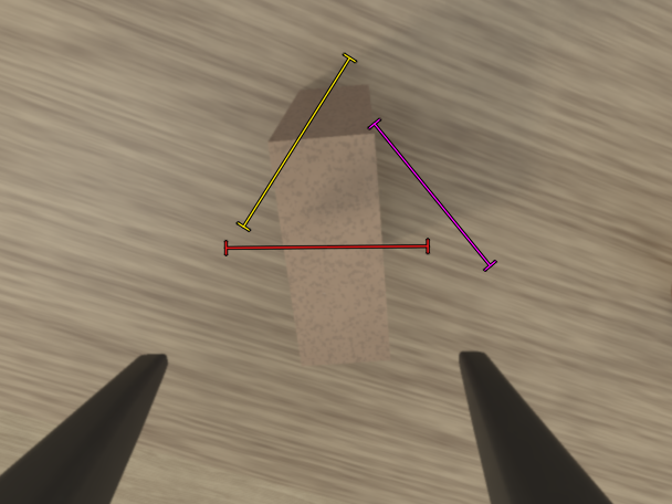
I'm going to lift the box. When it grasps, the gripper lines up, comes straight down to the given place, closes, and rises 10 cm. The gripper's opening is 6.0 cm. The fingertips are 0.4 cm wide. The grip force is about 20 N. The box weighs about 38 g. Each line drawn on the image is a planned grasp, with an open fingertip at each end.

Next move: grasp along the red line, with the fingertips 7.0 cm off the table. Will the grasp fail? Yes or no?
No
